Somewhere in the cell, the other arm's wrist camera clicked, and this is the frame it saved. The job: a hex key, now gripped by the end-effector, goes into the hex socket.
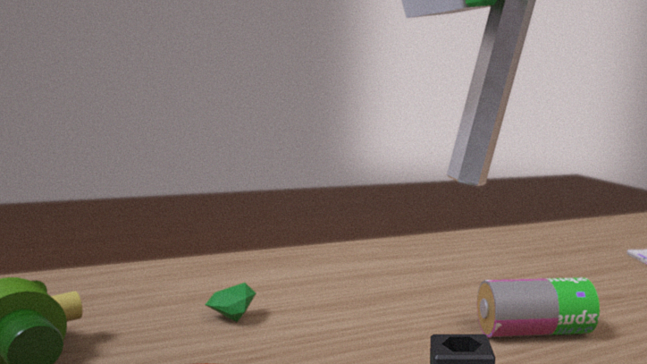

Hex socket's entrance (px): (461, 344)
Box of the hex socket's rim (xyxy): [442, 336, 481, 351]
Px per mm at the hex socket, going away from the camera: 2.9
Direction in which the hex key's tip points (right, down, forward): [-0.23, 0.95, 0.20]
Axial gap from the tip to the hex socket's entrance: 23.8 mm
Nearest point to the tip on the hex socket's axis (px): (466, 182)
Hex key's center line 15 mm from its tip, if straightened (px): (468, 71)
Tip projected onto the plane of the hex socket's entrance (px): (461, 340)
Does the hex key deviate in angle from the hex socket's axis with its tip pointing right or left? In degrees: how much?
13.3° left
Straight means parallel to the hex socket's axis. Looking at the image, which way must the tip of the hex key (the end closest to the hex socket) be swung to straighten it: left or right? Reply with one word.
right
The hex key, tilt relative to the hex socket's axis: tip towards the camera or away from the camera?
Towards
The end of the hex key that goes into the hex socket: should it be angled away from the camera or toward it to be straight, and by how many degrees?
Away from the camera, 2.0°
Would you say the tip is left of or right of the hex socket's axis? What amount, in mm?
0.1 mm left
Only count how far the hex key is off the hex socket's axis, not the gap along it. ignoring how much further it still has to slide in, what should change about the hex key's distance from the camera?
make it closer
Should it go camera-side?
Yes.
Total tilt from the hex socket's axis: 13.5°
